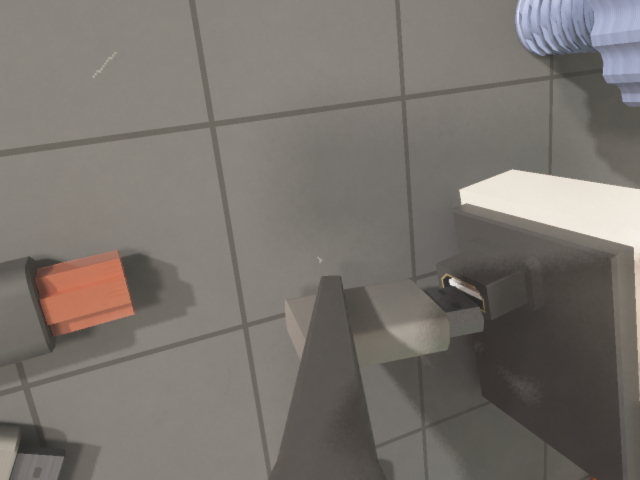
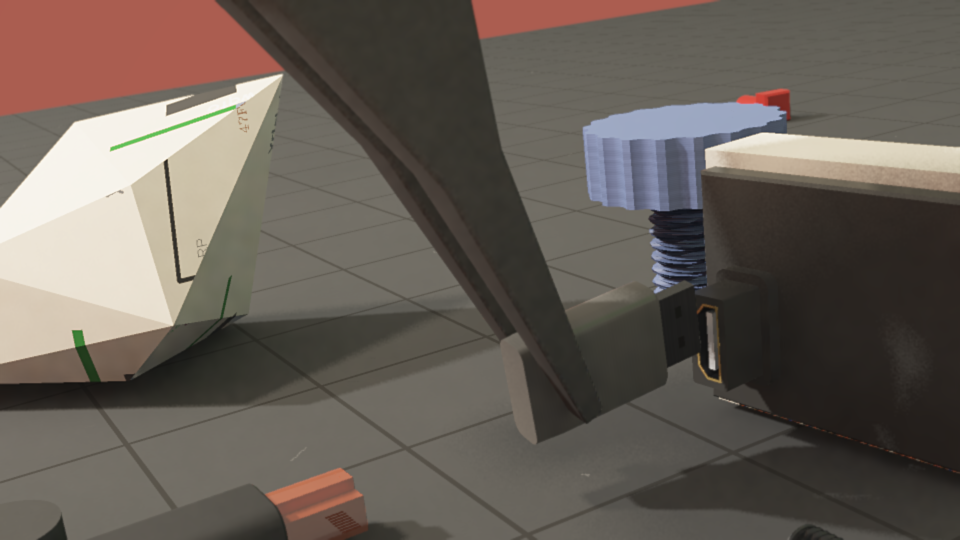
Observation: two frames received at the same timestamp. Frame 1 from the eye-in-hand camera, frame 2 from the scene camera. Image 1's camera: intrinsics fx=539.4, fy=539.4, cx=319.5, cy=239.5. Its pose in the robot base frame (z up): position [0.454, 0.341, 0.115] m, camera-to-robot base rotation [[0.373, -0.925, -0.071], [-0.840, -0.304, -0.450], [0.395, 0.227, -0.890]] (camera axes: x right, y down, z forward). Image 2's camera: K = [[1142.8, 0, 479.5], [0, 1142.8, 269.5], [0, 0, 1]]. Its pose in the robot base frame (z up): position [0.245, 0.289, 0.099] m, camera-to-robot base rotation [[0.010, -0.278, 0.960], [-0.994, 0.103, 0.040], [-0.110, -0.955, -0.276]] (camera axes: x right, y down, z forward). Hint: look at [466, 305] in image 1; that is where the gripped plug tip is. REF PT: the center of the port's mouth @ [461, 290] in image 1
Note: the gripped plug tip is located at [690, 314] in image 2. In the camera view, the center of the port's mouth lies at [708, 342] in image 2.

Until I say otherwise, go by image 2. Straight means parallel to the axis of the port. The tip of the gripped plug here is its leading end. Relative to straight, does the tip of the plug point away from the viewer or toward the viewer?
toward
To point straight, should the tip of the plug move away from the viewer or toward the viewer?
away
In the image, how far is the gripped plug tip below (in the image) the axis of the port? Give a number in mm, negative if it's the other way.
-6.0
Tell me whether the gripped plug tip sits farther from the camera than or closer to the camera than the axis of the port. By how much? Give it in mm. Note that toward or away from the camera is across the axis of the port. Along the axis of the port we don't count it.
2.7 mm closer
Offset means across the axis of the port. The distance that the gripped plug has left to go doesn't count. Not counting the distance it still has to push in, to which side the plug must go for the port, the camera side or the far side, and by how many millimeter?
To the far side, 2.7 mm.
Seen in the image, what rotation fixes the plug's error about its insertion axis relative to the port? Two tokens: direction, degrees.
anticlockwise 6
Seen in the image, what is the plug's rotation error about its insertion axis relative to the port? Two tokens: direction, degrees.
clockwise 6
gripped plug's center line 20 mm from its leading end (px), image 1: [378, 320]
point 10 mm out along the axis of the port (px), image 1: [424, 307]
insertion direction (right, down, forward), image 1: [0.89, -0.34, 0.31]
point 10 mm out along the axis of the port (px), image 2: [671, 358]
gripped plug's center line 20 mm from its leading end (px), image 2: [601, 355]
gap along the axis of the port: 3.7 mm
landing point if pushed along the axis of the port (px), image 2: [704, 308]
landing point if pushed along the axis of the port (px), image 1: [480, 298]
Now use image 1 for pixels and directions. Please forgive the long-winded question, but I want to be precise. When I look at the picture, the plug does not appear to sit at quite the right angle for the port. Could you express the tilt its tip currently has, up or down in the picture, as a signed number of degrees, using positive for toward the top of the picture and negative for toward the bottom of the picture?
-13°
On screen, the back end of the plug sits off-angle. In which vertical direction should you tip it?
Down
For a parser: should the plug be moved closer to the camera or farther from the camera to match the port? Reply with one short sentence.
It should be moved farther from the camera.
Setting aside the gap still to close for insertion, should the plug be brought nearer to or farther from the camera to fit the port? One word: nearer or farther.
farther
